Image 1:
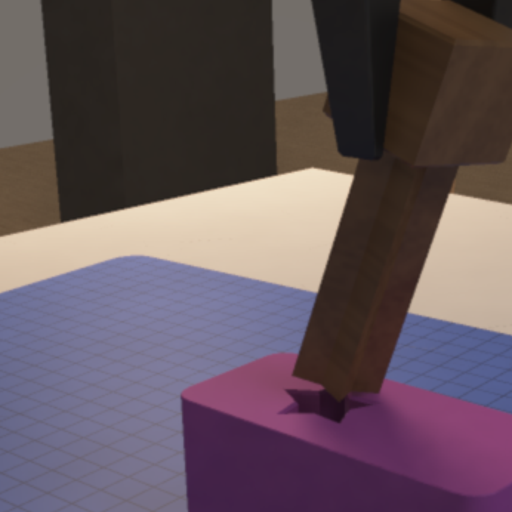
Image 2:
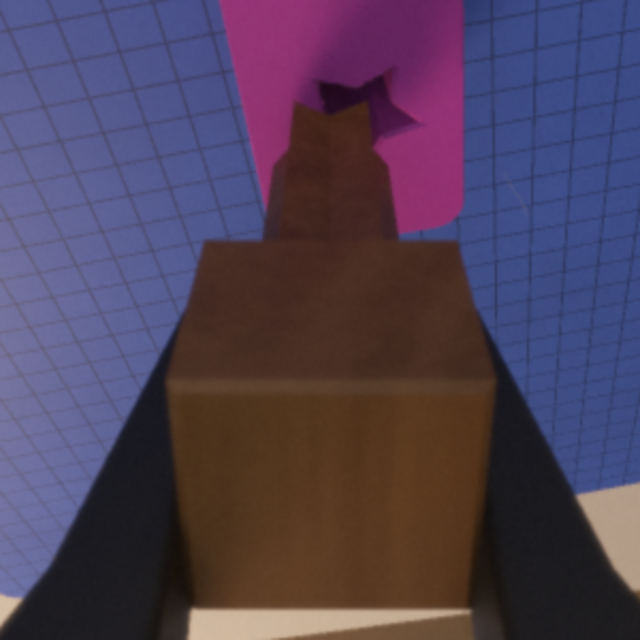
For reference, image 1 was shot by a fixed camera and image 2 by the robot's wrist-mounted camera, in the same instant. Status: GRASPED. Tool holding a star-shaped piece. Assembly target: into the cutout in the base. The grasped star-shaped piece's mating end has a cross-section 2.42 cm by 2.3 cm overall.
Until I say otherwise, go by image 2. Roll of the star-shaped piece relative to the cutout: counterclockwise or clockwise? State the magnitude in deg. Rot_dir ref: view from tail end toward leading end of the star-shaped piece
Clockwise, 7 deg
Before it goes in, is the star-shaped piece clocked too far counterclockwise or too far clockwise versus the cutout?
clockwise
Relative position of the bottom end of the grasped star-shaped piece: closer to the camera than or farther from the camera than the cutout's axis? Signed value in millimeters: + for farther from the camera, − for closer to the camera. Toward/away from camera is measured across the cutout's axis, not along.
2
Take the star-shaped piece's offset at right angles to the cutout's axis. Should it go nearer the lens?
Yes
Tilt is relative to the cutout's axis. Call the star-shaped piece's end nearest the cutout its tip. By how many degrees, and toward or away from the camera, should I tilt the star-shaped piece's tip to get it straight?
18 degrees, toward the camera.
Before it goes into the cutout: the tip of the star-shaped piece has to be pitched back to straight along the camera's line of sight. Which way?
Toward the lens
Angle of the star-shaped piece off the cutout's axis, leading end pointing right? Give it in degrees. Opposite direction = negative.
4
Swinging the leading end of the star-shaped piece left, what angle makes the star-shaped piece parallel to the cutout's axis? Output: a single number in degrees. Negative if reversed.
4
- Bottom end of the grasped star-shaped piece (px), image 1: (334, 377)
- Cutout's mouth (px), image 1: (325, 401)
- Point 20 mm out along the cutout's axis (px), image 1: (324, 330)
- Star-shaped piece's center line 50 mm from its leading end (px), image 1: (389, 208)
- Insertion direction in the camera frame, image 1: [0.05, 0.94, 0.33]
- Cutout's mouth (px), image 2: (359, 118)
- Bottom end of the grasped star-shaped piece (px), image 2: (330, 147)
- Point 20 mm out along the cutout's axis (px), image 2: (375, 182)
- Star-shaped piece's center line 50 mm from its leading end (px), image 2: (330, 271)
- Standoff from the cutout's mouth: 4 mm
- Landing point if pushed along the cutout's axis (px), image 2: (328, 135)
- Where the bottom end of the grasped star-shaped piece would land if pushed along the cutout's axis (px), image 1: (334, 391)
